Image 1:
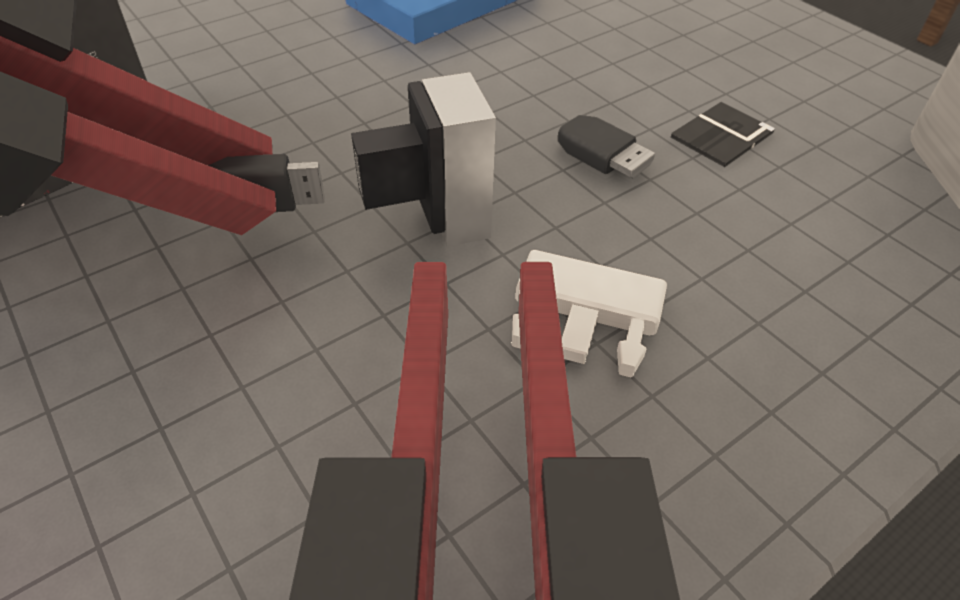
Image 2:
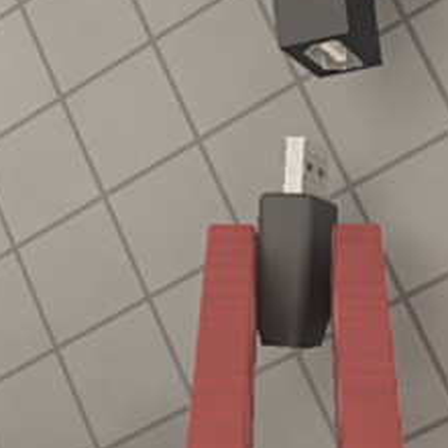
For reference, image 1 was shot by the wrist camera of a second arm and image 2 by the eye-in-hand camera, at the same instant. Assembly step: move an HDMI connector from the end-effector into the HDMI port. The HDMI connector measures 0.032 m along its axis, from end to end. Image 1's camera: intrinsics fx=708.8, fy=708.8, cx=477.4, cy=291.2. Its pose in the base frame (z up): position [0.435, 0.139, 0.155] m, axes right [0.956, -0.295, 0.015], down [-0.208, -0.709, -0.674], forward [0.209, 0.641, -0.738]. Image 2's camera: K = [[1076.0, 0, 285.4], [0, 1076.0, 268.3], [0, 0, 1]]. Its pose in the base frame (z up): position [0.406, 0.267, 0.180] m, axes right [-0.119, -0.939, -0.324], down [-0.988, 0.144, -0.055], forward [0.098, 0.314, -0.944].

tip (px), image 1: (321, 181)
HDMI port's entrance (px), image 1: (358, 172)
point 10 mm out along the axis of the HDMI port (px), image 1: (324, 178)
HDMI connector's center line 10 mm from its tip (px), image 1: (288, 183)
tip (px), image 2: (303, 143)
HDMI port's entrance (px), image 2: (332, 56)
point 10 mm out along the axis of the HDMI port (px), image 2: (341, 121)
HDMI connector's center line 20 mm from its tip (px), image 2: (296, 268)
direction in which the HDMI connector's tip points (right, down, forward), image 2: [0.06, -1.00, 0.04]
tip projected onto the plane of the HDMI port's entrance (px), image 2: (295, 79)
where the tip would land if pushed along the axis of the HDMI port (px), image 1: (355, 175)
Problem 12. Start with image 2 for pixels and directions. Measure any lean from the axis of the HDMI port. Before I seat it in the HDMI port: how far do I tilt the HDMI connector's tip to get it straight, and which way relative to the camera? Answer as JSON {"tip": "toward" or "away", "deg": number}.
{"tip": "away", "deg": 3}
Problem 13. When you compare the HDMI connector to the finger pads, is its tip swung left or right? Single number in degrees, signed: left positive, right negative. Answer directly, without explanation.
-3
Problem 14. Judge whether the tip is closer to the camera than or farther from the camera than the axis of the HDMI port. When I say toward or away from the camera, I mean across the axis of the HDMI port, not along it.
farther
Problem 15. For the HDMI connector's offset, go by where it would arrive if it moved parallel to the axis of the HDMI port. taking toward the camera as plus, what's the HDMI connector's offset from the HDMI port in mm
-9.5 mm
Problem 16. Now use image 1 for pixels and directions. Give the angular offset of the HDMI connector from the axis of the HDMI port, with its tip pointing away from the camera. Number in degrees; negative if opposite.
-8
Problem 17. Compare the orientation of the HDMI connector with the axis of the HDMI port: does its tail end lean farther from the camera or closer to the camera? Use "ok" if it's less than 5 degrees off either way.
farther
